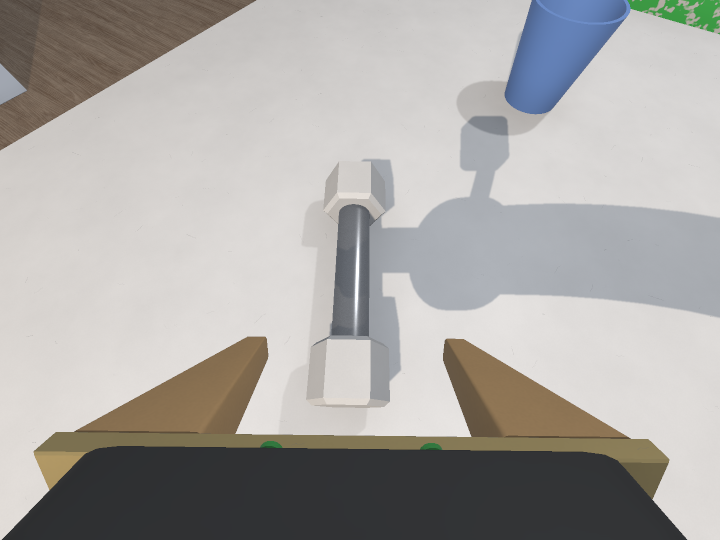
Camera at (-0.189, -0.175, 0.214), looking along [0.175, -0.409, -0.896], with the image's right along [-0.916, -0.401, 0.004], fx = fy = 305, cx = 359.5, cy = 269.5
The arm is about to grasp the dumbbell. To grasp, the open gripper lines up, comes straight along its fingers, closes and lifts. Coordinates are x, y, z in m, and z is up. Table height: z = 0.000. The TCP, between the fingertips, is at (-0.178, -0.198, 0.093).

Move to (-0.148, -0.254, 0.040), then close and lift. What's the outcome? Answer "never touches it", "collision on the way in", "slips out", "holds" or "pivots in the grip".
never touches it

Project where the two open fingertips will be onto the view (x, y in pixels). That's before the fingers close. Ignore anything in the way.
(295, 264) and (403, 265)

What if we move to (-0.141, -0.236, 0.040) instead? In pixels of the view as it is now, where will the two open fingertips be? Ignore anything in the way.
(271, 285) and (382, 286)

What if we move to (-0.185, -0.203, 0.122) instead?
(273, 322) and (494, 324)
